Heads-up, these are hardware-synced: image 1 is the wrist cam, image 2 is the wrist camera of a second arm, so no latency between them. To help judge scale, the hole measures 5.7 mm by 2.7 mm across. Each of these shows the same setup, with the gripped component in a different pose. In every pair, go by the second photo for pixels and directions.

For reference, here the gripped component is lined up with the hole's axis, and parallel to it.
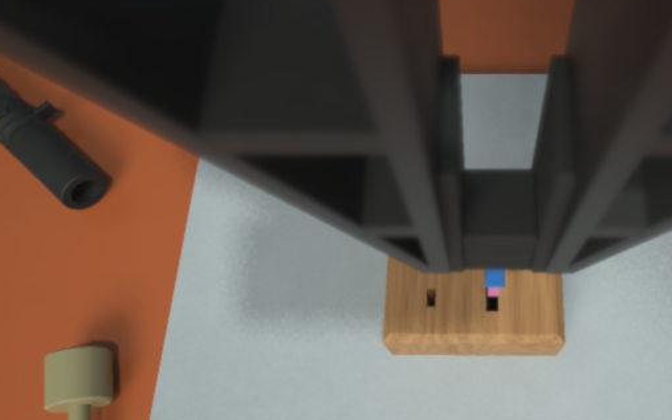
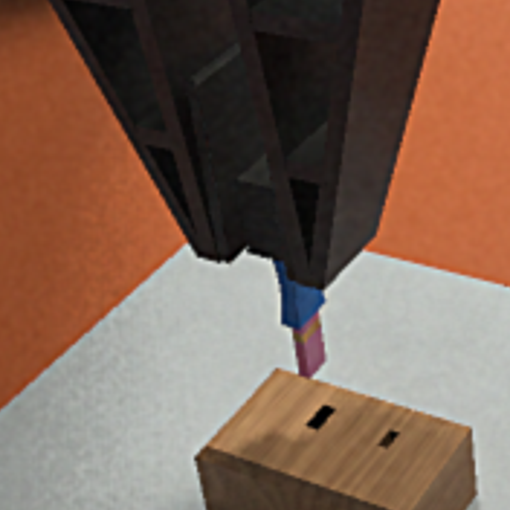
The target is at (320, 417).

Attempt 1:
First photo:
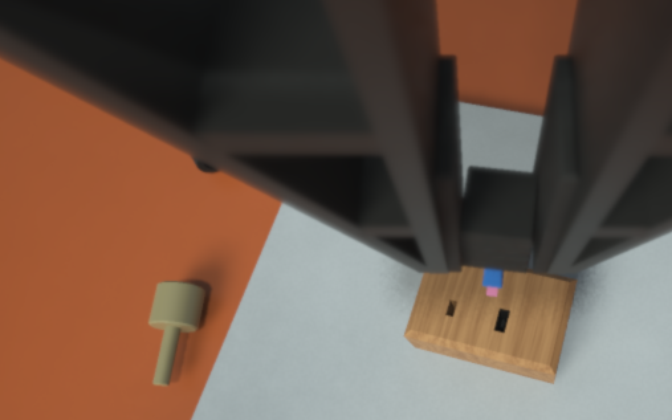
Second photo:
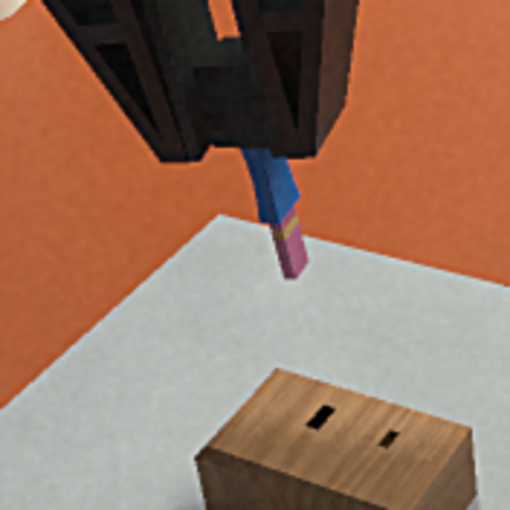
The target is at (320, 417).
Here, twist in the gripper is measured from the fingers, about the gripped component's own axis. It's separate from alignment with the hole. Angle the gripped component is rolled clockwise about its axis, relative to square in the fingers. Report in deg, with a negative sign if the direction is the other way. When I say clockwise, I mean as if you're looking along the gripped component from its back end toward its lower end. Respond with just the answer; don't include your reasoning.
7

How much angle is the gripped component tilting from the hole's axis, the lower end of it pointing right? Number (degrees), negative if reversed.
5

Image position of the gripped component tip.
(296, 270)

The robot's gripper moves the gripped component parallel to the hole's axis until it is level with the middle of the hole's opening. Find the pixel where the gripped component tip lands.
(320, 416)

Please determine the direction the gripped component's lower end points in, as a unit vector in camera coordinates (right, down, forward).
[0.19, 0.86, 0.47]

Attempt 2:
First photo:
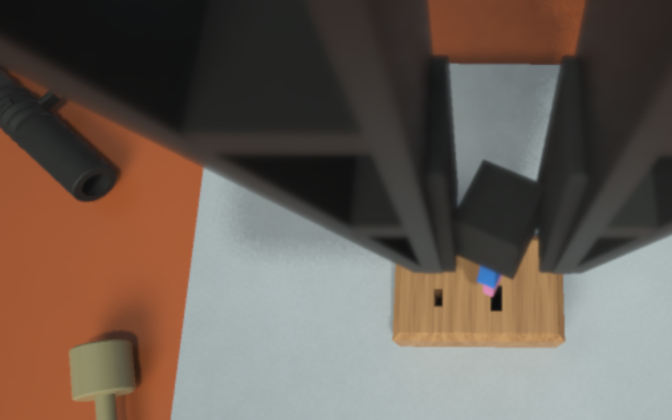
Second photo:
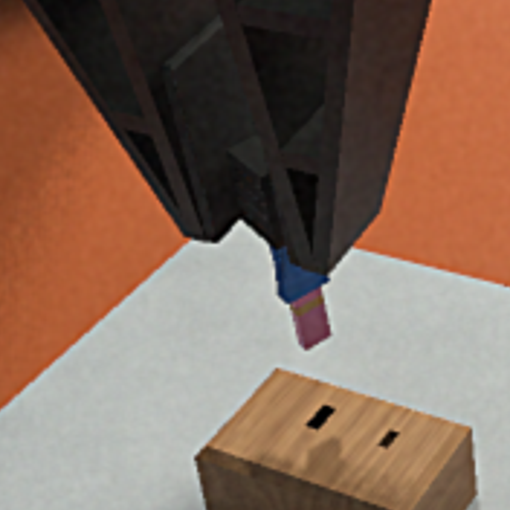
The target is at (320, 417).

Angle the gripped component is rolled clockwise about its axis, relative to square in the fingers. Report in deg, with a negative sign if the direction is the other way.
25

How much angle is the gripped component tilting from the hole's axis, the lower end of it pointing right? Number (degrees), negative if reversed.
3

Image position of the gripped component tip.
(315, 340)

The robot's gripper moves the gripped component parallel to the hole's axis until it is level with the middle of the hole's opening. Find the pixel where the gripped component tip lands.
(327, 419)

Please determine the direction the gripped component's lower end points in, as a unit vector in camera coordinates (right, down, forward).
[0.14, 0.80, 0.59]

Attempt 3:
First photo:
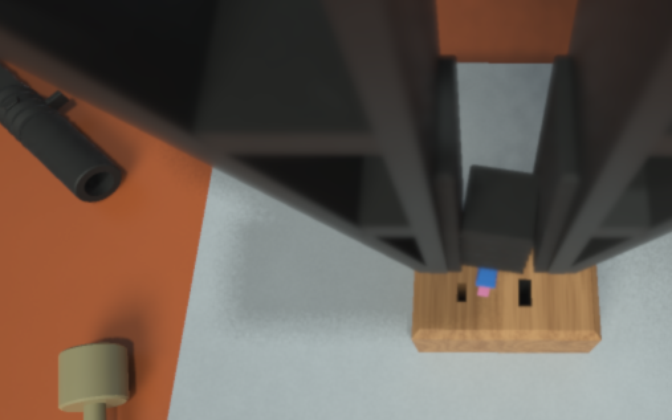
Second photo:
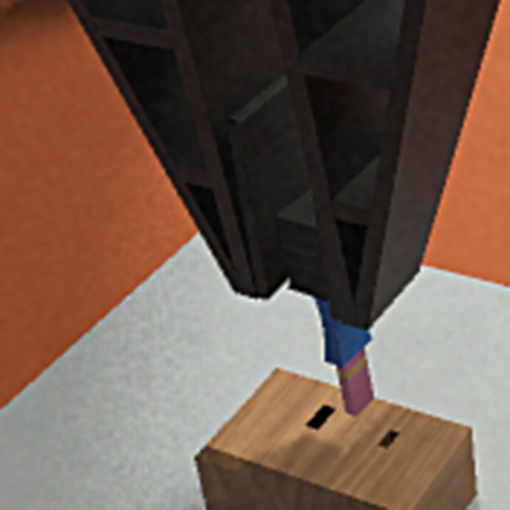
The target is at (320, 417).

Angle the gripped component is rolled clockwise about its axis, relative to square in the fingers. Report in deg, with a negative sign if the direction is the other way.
8

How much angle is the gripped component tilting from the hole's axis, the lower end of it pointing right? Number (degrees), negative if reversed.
3

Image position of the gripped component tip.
(360, 406)

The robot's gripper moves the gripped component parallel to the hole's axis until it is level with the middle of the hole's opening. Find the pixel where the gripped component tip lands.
(363, 431)

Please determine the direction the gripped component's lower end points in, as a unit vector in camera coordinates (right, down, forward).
[0.15, 0.86, 0.49]

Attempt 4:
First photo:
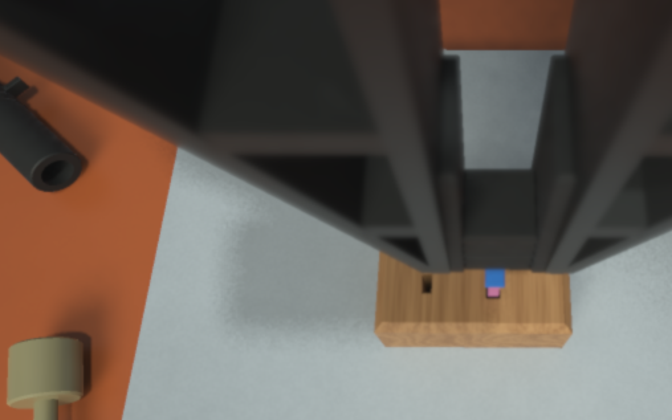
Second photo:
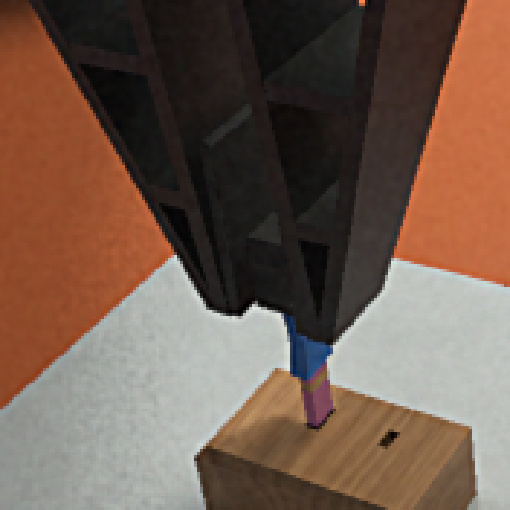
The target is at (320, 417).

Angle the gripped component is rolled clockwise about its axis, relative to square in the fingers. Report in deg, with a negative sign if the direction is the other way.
0

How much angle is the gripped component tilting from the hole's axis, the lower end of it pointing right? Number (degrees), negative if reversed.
0

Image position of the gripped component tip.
(320, 416)

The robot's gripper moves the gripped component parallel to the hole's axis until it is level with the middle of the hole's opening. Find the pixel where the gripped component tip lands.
(320, 417)

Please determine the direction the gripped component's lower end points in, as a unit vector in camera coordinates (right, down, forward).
[0.10, 0.85, 0.51]

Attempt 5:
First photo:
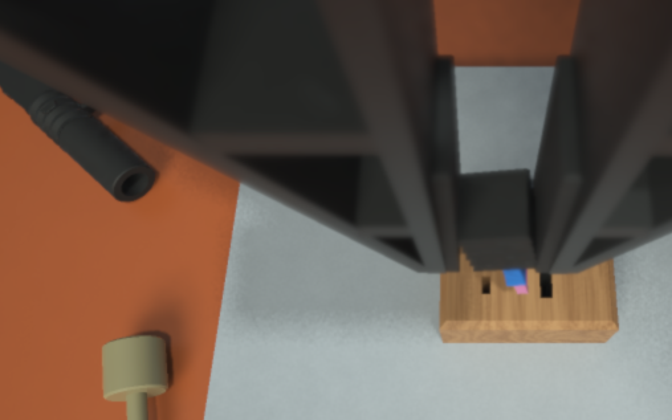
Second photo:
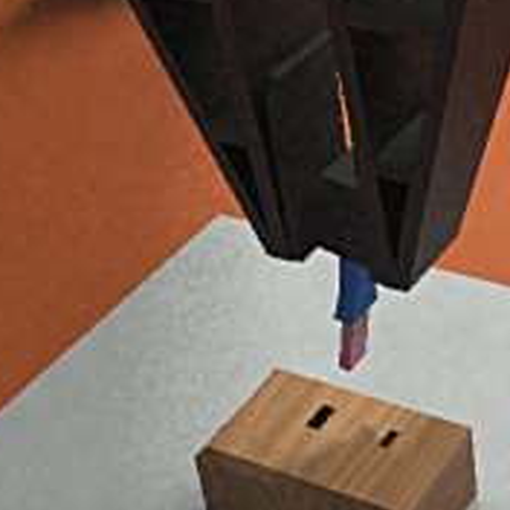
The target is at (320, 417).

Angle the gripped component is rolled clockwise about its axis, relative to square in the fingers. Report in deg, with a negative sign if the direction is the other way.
0

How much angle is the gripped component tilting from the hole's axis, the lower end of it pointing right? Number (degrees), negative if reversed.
-9

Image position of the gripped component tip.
(352, 361)

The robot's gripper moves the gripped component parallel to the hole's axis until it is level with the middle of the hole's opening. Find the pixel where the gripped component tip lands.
(360, 416)

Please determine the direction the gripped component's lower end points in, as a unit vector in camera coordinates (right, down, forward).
[-0.06, 0.81, 0.58]
